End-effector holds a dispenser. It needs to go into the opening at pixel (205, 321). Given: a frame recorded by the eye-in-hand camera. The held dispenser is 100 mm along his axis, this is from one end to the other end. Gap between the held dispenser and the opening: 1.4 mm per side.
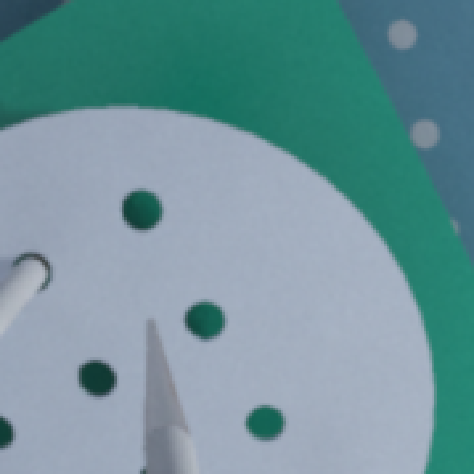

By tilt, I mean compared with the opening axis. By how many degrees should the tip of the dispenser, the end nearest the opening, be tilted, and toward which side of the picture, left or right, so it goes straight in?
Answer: 6° to the right
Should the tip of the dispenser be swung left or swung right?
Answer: It should be swung right.
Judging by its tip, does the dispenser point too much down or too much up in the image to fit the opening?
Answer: up
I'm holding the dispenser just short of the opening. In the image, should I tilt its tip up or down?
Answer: Down
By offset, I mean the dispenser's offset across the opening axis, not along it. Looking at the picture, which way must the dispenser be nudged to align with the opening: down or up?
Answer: Down
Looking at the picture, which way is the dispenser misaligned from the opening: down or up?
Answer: Up
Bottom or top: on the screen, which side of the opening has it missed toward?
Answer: top
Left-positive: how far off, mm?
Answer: 11 mm
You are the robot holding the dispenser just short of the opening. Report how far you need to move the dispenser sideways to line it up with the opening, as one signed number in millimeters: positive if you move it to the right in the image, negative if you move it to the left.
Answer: +11 mm
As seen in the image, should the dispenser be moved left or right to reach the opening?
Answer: Right
